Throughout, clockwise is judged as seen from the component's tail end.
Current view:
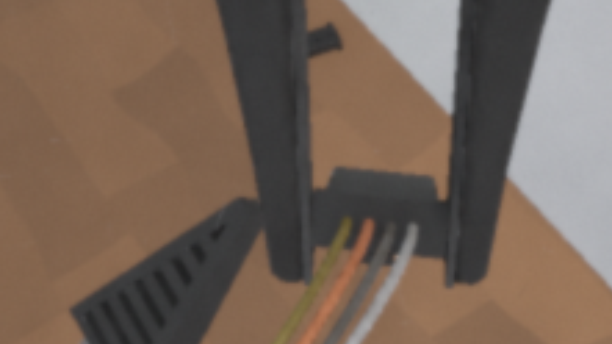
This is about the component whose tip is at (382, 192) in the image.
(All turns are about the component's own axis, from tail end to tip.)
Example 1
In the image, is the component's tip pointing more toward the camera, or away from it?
away
